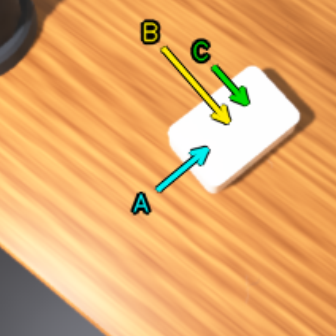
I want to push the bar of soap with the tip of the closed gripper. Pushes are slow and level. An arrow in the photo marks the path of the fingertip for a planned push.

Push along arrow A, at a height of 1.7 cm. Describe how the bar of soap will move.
It slides along with almost no turn.
